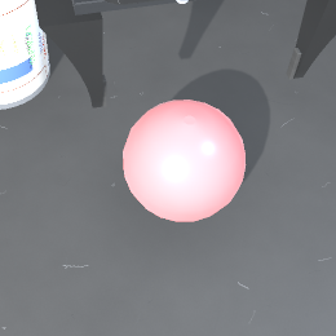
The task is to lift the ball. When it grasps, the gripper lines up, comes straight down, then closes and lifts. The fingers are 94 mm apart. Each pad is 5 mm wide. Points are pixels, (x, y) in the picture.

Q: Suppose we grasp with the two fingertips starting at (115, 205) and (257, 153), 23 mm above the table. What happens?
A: It's held firmly, and lifts cleanly.
